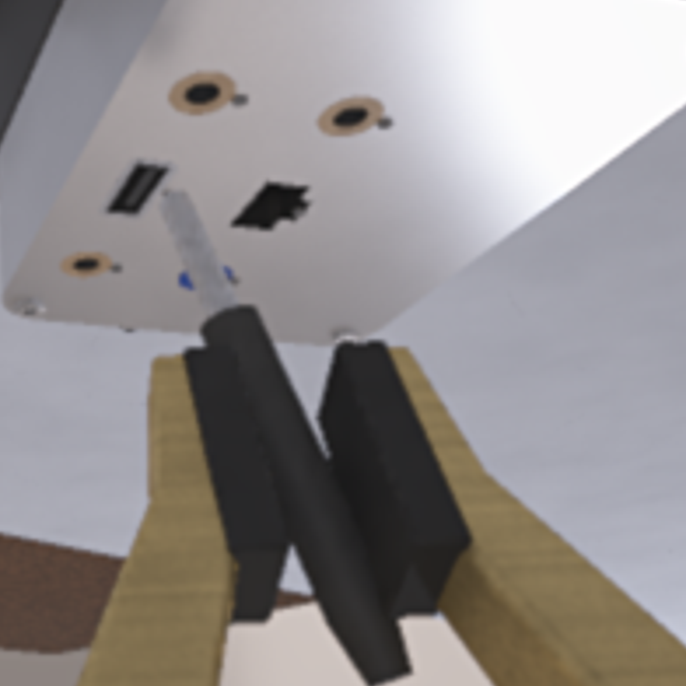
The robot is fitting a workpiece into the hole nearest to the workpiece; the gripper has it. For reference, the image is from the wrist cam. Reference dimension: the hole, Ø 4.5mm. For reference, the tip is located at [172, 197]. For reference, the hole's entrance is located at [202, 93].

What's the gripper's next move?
Swing the workpiece's rear end 15° to the left, pivoting on its tip. Shift the workpiece 5.2 mm to the right and 4.5 mm nearer to the camera. Then push it straight in.
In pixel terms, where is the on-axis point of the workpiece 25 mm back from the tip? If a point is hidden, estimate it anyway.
[252, 374]
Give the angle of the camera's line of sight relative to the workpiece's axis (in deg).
59°
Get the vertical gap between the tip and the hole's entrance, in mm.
11.2 mm
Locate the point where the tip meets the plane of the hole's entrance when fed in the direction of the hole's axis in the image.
[163, 122]
